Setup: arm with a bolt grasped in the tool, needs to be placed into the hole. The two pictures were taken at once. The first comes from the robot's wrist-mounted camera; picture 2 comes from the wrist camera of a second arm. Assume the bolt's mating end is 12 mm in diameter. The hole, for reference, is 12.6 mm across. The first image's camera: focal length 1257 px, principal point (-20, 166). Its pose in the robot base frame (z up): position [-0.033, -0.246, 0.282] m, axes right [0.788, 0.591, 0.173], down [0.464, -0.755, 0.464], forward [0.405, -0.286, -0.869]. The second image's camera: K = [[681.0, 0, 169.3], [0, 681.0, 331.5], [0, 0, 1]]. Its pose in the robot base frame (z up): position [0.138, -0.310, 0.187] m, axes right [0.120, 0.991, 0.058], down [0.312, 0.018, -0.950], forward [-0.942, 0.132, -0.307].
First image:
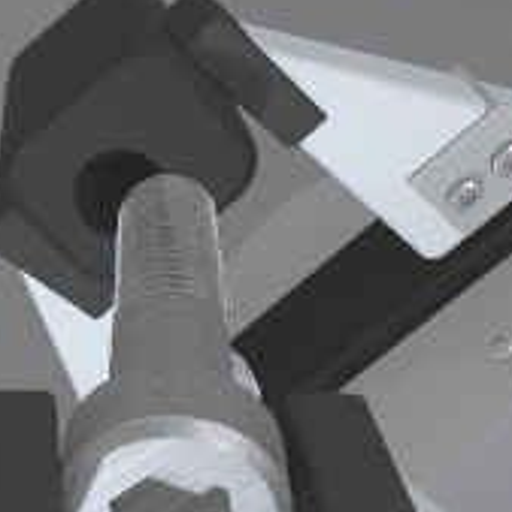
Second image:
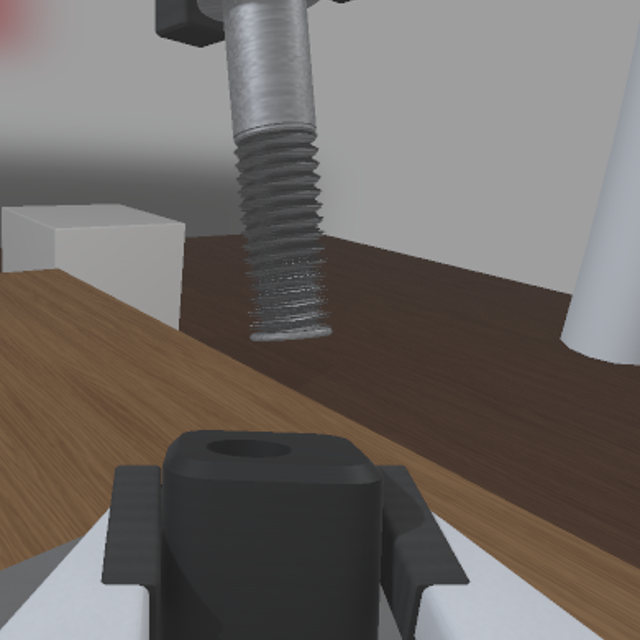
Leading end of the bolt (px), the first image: (168, 217)
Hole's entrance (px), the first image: (120, 194)
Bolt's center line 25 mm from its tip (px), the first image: (170, 320)
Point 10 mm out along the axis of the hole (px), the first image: (124, 221)
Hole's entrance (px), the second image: (248, 447)
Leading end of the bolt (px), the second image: (291, 337)
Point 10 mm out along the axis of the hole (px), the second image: (250, 379)
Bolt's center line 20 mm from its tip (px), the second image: (279, 197)
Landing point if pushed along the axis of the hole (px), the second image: (287, 450)
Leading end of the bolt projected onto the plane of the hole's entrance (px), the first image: (157, 173)
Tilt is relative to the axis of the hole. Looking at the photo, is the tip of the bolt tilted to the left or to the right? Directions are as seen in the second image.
To the right.
